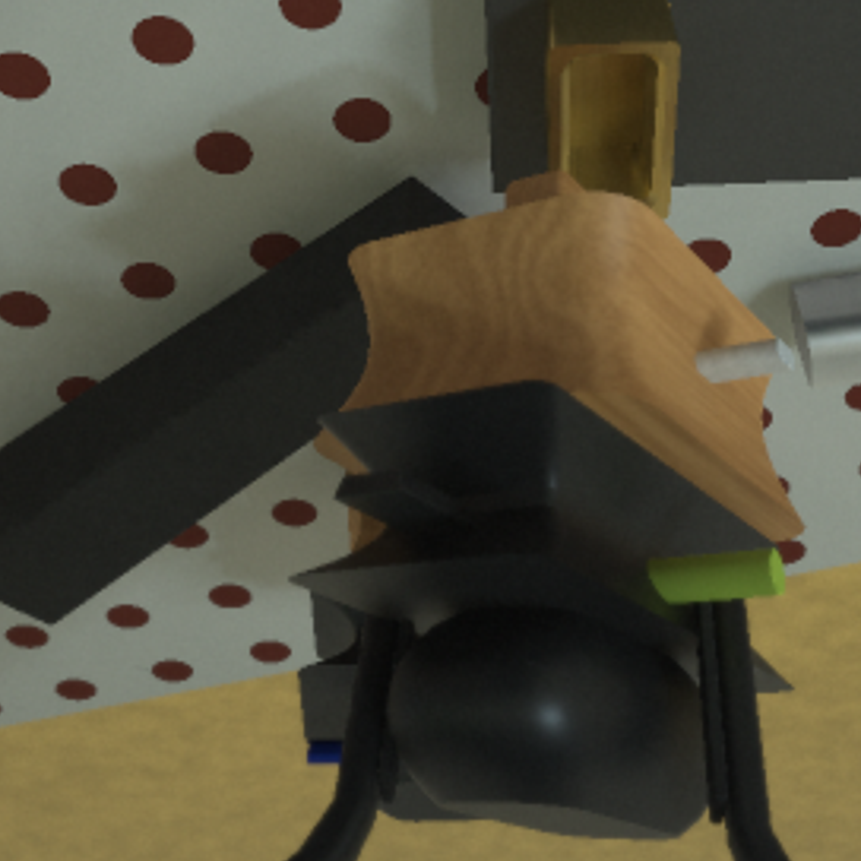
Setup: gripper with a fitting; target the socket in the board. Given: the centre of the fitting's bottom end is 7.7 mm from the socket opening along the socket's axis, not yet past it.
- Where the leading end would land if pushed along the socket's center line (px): (572, 169)
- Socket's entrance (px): (612, 137)

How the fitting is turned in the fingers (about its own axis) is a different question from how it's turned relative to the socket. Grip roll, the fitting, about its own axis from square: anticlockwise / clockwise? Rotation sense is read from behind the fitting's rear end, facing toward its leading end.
Anticlockwise
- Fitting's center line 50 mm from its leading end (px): (564, 763)
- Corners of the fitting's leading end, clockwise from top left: (506, 182), (562, 168), (642, 246), (589, 257)

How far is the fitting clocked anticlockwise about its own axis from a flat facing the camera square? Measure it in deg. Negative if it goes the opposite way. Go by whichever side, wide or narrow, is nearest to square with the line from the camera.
29
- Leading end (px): (577, 215)

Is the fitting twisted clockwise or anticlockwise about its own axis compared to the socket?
Anticlockwise

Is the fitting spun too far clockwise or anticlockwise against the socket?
anticlockwise
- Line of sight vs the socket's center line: 44 degrees

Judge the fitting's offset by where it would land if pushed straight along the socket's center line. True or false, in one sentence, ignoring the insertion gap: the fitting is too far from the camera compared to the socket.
True, it is too far from the camera.

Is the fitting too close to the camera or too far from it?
Too far

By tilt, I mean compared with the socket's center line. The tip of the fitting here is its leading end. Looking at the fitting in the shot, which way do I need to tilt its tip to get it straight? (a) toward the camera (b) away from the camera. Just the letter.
b

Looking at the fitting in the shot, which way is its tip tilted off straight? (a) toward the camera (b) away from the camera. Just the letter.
a

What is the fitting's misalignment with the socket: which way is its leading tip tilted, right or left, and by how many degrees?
Right, 7 degrees

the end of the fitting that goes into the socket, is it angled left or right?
right
